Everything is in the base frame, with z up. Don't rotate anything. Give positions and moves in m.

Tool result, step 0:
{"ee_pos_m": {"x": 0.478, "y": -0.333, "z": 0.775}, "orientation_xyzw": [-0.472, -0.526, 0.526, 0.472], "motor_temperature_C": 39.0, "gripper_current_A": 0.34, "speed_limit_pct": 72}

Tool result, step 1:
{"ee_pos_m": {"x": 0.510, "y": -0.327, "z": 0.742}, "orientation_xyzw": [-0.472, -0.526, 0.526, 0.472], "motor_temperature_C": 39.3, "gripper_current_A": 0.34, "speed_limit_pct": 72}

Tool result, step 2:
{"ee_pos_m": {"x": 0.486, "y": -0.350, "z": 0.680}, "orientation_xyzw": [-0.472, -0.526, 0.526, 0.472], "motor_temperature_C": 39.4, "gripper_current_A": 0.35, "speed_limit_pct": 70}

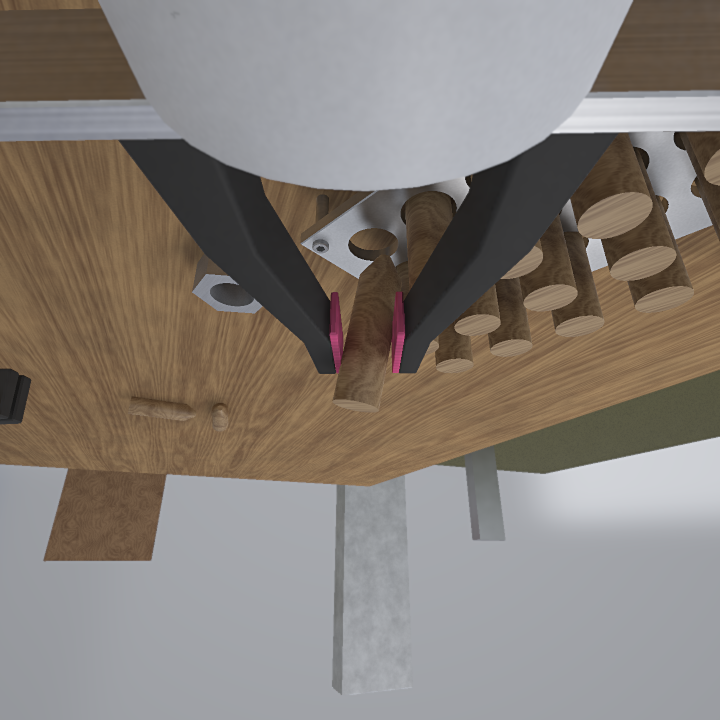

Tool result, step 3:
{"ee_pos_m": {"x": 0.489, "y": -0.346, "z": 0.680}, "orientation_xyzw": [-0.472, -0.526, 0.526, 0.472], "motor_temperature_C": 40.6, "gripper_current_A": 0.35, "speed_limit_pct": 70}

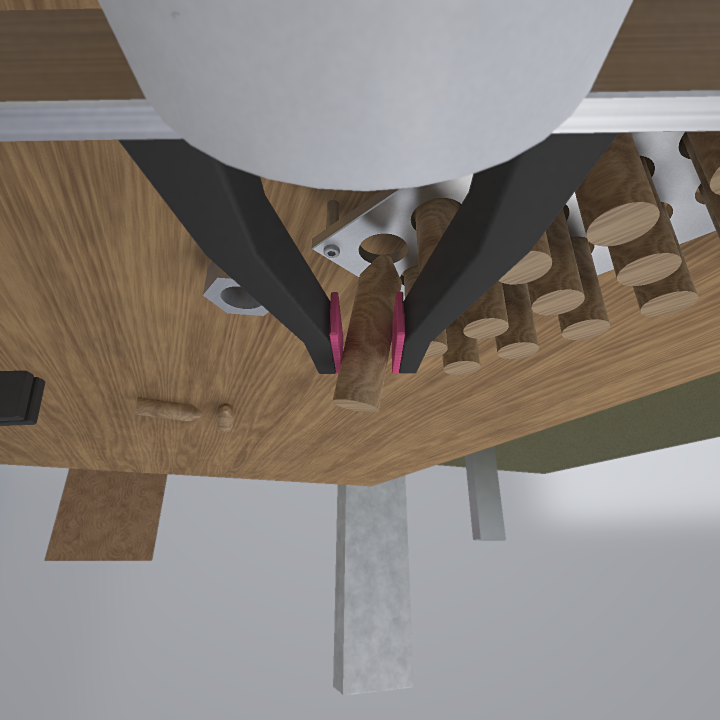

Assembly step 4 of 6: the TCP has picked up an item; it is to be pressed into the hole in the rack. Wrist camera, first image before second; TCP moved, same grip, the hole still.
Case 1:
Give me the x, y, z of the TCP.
{"x": 0.489, "y": -0.346, "z": 0.680}
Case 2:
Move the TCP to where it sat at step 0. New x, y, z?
{"x": 0.478, "y": -0.333, "z": 0.775}
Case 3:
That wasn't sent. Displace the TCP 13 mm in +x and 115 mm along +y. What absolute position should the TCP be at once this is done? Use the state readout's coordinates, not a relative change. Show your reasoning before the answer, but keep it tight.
Now at {"x": 0.489, "y": -0.346, "z": 0.680}
Move by {"x": 0.013, "y": 0.115, "z": 0.000}
x: 0.489 + 0.013 = 0.502
y: -0.346 + 0.115 = -0.231
z: 0.680 + 0.000 = 0.680
So: {"x": 0.502, "y": -0.231, "z": 0.680}
